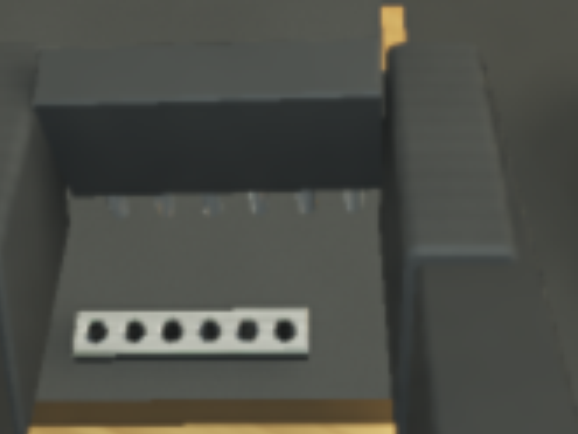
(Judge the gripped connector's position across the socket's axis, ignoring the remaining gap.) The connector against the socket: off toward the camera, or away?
toward the camera
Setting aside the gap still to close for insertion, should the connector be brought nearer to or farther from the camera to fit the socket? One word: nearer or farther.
farther
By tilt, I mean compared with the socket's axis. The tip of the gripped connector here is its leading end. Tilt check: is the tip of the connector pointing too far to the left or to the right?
right
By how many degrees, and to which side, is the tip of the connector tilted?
2° to the right
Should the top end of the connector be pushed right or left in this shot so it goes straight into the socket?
Right.
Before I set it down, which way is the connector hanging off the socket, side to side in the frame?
Right
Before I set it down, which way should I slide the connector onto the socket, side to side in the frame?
Left
